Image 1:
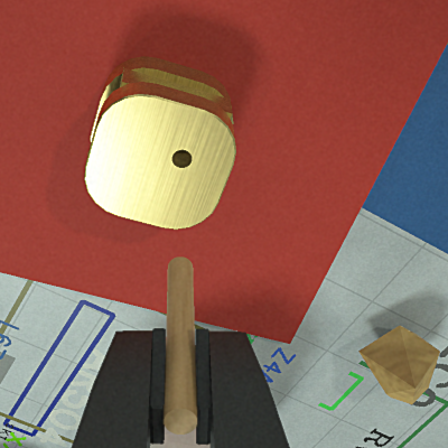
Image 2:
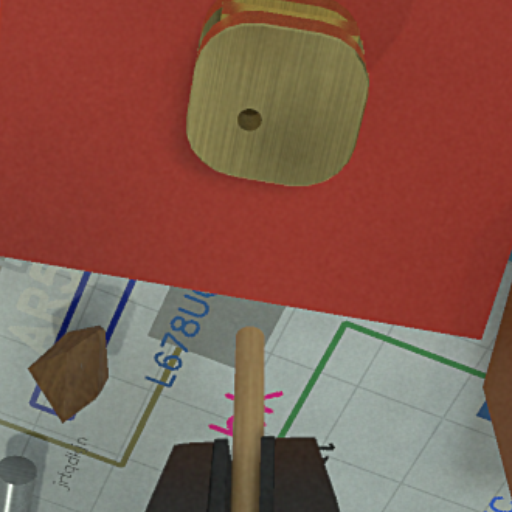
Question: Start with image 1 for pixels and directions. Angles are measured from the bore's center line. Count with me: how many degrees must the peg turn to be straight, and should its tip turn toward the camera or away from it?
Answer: 7 degrees, toward the camera.
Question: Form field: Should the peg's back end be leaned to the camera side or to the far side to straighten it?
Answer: The back end should be leaned 7° to the far side.
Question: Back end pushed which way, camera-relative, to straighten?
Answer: Away from the camera.
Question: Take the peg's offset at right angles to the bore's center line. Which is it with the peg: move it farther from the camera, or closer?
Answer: Move it farther from the camera, 10 mm.
